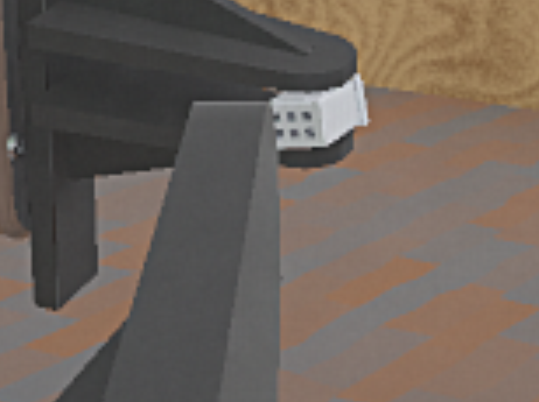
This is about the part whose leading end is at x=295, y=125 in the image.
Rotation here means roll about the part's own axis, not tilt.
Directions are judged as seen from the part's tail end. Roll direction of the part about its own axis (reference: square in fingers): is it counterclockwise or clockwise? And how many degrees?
clockwise, 15.8°
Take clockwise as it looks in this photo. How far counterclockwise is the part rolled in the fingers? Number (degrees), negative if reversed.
+15.8
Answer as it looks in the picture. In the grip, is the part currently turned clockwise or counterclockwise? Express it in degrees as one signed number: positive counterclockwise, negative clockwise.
+15.8
